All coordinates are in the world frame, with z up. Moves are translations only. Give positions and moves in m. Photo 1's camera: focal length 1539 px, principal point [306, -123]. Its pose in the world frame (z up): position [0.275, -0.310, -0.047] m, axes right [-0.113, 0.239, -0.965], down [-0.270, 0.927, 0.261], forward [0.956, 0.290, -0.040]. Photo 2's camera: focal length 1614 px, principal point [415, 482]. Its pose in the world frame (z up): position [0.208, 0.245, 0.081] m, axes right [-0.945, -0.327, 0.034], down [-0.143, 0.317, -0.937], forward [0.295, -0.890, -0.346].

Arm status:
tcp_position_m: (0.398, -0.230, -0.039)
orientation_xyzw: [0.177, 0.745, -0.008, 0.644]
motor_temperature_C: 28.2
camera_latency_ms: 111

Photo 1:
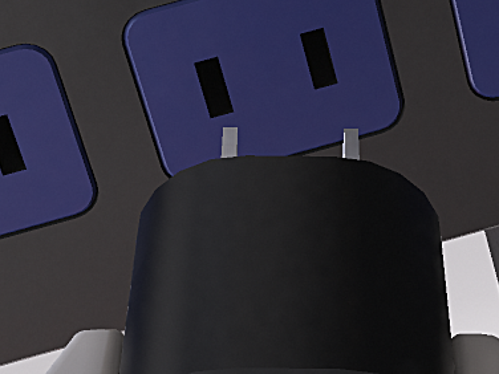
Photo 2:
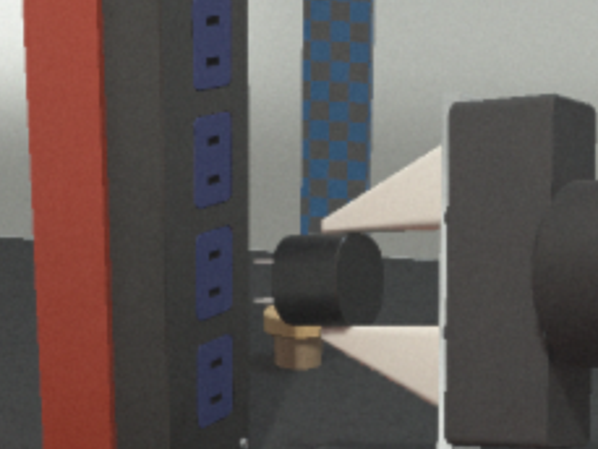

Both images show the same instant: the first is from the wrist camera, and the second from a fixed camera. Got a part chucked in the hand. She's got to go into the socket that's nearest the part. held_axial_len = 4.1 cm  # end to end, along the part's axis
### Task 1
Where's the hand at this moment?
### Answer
(0.398, -0.230, -0.039)
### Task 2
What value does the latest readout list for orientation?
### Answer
[0.177, 0.745, -0.008, 0.644]
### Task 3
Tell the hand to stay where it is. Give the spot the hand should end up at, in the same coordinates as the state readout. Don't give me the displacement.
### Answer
(0.398, -0.230, -0.039)
